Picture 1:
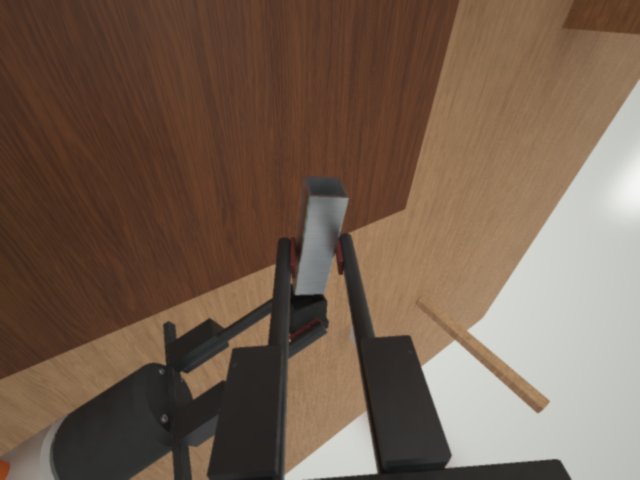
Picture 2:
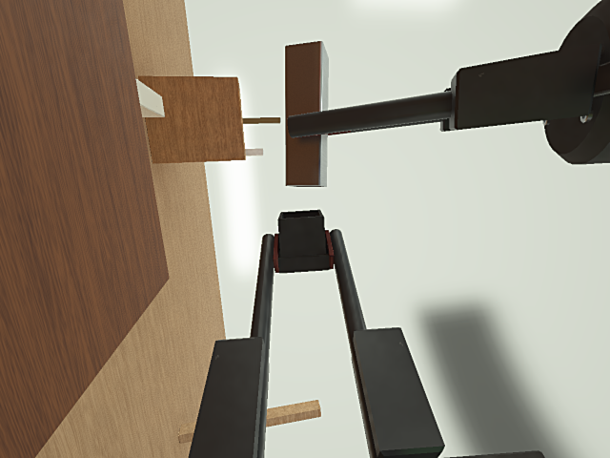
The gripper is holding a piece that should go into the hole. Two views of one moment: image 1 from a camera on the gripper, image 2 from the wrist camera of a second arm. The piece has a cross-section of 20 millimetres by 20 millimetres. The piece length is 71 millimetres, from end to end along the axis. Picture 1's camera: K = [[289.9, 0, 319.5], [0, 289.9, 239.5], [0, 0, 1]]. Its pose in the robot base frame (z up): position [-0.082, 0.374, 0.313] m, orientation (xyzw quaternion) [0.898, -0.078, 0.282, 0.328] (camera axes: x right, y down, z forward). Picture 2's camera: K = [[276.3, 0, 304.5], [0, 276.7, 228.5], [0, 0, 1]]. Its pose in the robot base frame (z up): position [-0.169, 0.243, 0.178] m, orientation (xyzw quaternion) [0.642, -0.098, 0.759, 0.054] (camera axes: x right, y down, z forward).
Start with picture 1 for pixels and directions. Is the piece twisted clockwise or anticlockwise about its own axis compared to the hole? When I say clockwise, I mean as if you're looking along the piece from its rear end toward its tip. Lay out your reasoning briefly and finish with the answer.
Across its tip, its midline runs from [292, 282] to [322, 281]
Matched to the hole, that would run from [293, 285] to [321, 278]
So it's rolled about 16° clockwise
Answer: Clockwise
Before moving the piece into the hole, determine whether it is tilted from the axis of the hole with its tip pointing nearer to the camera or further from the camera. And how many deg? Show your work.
If it were straight, the piece would be seen about 43° from end-on
It's seen about 42° from end-on
Its rear end leans 43 - 42 = 1° nearer to the camera, so its tip points further from the camera
Answer: Further, 1°
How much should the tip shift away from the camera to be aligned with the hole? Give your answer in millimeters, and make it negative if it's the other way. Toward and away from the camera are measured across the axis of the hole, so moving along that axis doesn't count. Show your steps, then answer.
Picture 1: tip at [307, 282], hole at [303, 293]
Picture 2: tip at [306, 186], hole at [300, 214]
Let g be the gap along the axis, d the offset away from picture 1's camera, and s the offset to the right in picture 1
s ≈ 2.8 mm
In picture 1 it looks 7.3 mm out along the axis: 0.66 g + 0.75 d - 0.01 s = 7.3
In picture 2 it looks 15.4 mm out along the axis: 0.99 g + 0.07 d + 0.15 s = 15.4
Solving: g = 15.4 mm, d = -3.8 mm
Answer: 3.8
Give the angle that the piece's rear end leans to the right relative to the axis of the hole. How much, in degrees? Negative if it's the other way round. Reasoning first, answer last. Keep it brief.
Tip at [307, 282]
50 mm back along its center line: [319, 220]
If it were straight, that would be at [308, 218]
The difference has a component of 11.0 px to the right
At about 1.85 px/mm, that's 11.0 / 1.85 = 5.9 mm
Its rear end leans asin(5.9 / 50) = 7° that way, so its tip points to the left
Answer: 7
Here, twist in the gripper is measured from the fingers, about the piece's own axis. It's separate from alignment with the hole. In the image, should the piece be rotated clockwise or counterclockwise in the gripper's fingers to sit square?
clockwise
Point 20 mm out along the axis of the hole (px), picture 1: [303, 273]
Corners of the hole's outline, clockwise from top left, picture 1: [283, 287], [311, 278], [324, 299], [294, 310]
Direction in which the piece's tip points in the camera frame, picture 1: [-0.15, 0.76, 0.63]
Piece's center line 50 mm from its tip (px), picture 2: [307, 93]
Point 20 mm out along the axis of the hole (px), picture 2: [298, 178]
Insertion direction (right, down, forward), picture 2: [0.06, 0.97, 0.22]
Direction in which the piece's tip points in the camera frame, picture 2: [-0.01, 0.99, 0.12]
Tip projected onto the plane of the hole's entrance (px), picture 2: [308, 213]
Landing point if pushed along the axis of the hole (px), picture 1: [307, 297]
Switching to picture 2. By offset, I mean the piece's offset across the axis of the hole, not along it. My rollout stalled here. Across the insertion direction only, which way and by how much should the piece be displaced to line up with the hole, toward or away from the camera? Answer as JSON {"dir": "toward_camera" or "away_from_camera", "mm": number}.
{"dir": "toward_camera", "mm": 1.1}
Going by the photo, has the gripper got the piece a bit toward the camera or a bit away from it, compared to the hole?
A bit away from the camera, 1.1 mm.
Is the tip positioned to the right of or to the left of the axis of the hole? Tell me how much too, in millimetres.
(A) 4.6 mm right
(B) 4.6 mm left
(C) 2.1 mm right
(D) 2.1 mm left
A
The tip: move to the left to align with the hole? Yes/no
Yes
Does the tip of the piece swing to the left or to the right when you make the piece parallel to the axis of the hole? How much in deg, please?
Right, 4°
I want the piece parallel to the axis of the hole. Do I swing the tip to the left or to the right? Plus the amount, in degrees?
Right, 4°
